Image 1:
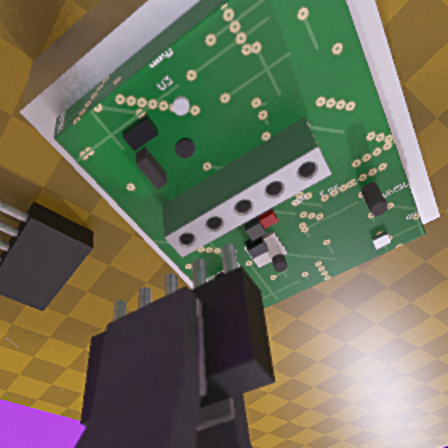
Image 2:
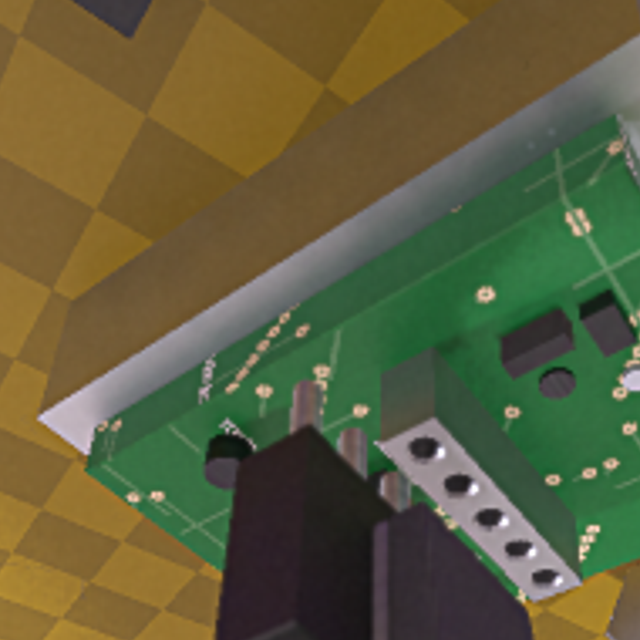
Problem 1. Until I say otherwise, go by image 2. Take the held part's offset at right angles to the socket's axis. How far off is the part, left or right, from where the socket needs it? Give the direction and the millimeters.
11.7 mm left

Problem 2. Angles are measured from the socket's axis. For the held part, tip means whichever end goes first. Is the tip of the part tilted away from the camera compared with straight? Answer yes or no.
yes

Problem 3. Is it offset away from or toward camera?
Toward

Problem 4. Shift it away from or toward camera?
Away
